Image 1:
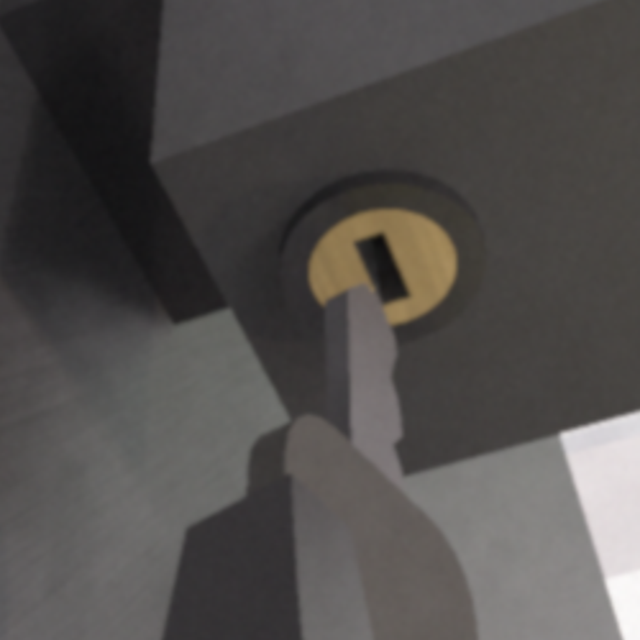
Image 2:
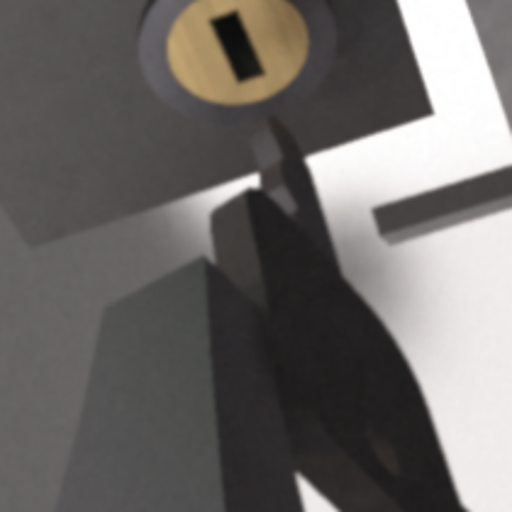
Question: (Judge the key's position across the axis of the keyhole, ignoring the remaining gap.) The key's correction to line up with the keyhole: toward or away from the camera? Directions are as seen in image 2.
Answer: Toward
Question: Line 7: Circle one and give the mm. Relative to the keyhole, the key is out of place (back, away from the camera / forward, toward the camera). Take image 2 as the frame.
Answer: Back, away from the camera, 4 mm
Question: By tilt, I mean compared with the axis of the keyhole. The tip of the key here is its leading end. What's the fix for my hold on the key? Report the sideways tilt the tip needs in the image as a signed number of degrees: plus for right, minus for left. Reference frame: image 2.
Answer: 3°
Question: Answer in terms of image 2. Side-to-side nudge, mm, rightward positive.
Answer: -2 mm
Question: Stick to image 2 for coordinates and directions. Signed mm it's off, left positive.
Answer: -2 mm
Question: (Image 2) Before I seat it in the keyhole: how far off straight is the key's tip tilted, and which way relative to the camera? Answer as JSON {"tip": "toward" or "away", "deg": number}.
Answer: {"tip": "away", "deg": 5}
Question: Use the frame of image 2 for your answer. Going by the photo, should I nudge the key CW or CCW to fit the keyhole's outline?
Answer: Nudge it 15° CW.
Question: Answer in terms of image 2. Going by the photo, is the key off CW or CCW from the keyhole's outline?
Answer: It's off 15° CCW.
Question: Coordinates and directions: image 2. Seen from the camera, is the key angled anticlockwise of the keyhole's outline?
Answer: Yes
